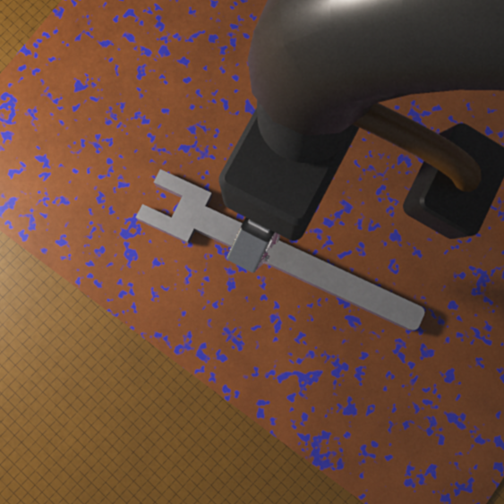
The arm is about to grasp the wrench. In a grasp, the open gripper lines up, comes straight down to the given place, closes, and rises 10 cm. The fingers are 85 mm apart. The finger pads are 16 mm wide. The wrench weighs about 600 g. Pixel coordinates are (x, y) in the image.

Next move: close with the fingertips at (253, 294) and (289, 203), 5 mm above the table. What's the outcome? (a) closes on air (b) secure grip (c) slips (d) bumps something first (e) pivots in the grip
b
